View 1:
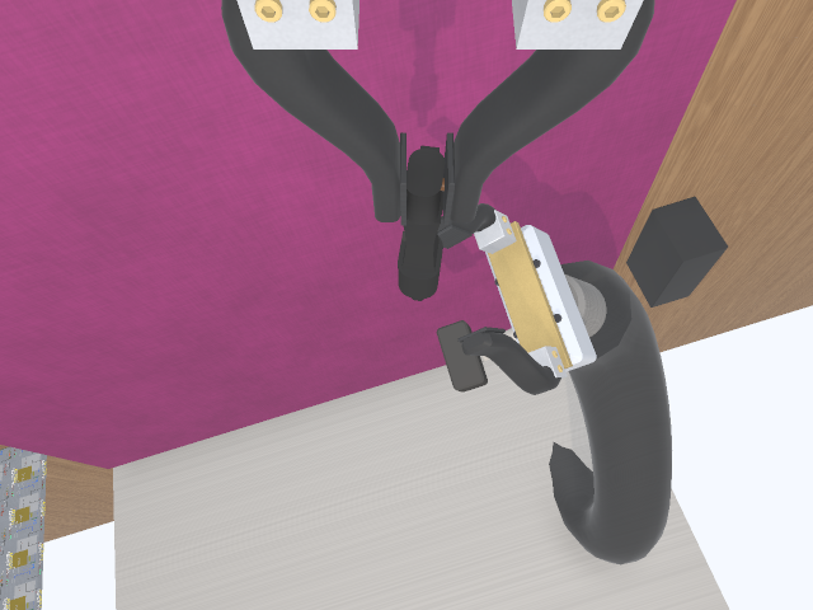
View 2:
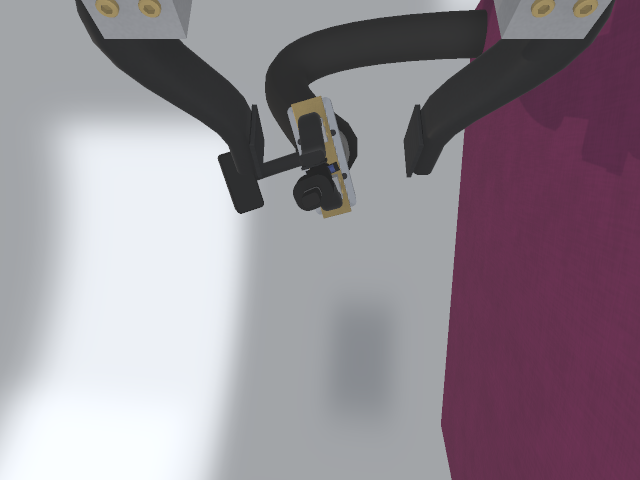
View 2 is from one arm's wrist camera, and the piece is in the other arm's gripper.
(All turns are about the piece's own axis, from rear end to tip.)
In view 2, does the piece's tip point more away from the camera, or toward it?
Toward
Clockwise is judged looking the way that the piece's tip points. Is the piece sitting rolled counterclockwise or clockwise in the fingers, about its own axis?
Clockwise
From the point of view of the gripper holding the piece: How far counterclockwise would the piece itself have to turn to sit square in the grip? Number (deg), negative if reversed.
8
